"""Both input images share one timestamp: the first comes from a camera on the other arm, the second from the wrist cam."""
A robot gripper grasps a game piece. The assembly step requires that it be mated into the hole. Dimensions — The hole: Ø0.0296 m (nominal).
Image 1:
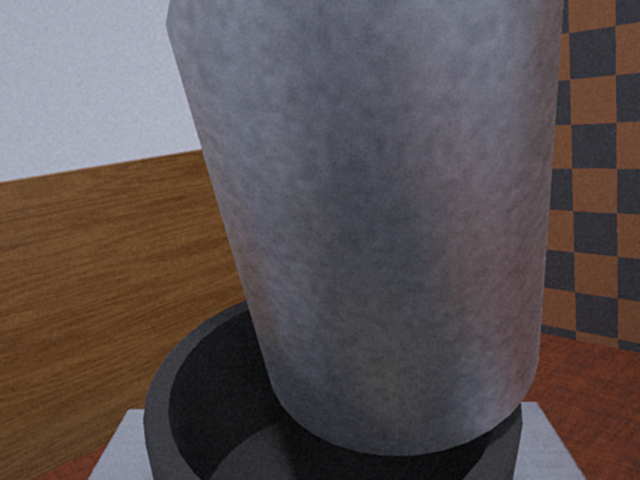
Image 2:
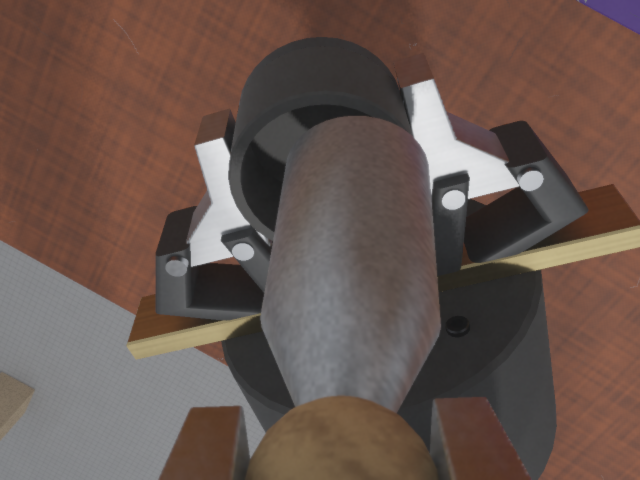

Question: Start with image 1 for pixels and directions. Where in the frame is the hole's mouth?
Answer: [331, 383]
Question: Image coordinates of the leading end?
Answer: [398, 344]
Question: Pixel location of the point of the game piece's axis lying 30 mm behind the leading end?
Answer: [361, 15]
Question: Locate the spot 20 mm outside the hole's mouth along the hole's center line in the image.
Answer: [327, 185]
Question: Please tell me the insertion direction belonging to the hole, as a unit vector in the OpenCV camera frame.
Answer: [0.02, 0.87, 0.49]
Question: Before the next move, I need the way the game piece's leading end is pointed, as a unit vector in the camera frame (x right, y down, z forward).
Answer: [0.15, 0.80, 0.58]
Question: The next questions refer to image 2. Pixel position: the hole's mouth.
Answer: [323, 180]
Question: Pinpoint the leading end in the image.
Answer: [356, 173]
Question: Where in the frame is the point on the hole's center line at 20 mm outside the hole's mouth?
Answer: [327, 252]
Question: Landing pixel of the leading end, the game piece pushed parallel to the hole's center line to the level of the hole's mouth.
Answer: [355, 163]
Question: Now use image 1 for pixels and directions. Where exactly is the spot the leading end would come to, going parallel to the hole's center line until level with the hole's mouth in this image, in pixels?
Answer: [397, 369]
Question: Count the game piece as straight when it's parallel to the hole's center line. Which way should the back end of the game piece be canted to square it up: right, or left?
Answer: It should be canted right.
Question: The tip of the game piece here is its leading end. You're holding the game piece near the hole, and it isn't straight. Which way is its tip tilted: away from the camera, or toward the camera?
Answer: away
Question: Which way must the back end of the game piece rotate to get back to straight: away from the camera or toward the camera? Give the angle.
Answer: Away from the camera, 6.8°
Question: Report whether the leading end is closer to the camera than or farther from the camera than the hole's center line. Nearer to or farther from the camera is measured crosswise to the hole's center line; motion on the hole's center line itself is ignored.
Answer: Farther
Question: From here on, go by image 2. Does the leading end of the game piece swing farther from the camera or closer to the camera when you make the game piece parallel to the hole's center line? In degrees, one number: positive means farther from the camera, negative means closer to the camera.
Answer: 7.6
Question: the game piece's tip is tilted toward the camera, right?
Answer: yes
